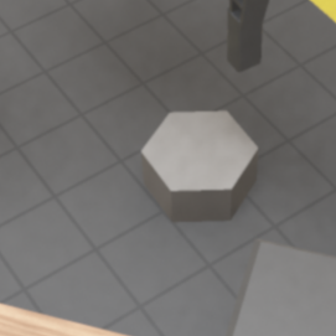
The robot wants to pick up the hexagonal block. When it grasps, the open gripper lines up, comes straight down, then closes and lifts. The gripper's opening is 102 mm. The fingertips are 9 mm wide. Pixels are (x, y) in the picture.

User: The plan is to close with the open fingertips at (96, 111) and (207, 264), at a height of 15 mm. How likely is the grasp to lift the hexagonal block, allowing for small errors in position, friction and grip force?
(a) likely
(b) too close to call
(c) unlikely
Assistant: b
